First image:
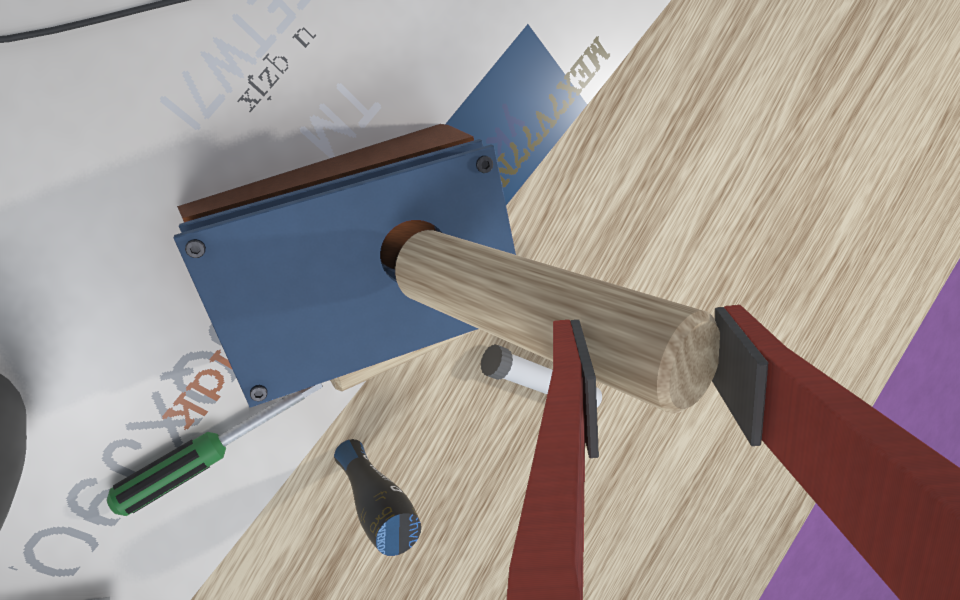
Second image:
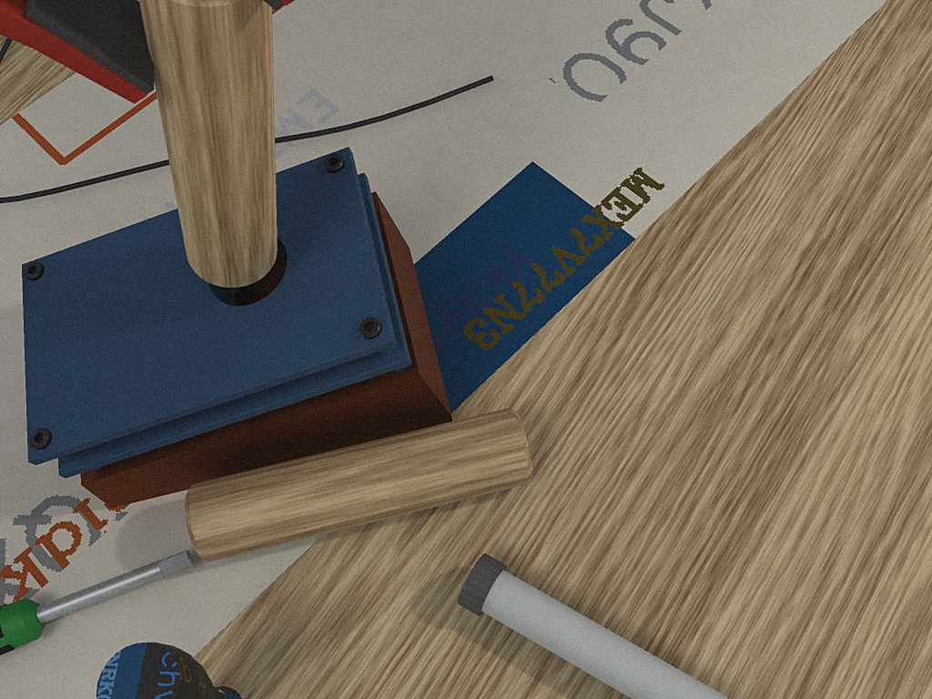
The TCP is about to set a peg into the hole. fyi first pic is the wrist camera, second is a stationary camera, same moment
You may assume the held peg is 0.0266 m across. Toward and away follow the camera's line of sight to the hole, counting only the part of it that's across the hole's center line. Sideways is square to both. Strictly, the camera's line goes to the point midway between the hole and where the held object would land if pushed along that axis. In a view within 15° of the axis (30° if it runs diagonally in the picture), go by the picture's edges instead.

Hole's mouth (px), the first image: (414, 253)
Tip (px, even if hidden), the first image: (422, 264)
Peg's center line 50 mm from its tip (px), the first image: (515, 298)
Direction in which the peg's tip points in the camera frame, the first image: [-0.65, -0.25, 0.71]
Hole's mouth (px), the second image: (247, 267)
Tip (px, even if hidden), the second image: (232, 252)
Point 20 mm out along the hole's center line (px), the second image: (217, 235)
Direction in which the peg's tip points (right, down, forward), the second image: [-0.16, 0.43, 0.89]
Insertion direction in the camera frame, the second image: [0.24, 0.39, 0.89]
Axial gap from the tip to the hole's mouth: 1.1 cm
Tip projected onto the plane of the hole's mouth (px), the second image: (248, 269)
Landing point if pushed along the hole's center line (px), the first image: (416, 255)
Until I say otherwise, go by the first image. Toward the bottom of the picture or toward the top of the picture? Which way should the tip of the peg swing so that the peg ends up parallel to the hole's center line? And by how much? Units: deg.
Up, 1.9°
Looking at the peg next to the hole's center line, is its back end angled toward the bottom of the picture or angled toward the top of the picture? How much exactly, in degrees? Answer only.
Up, 1.9°
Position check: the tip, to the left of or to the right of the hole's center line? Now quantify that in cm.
Right, 0.1 cm
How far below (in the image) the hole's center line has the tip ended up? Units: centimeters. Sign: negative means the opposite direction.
0.1
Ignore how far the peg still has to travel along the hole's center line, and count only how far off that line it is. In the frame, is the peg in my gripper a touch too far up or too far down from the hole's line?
down
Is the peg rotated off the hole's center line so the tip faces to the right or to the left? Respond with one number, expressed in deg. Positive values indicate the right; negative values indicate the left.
-23.2
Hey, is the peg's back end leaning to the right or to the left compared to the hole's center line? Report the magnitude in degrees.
Right, 23.2°
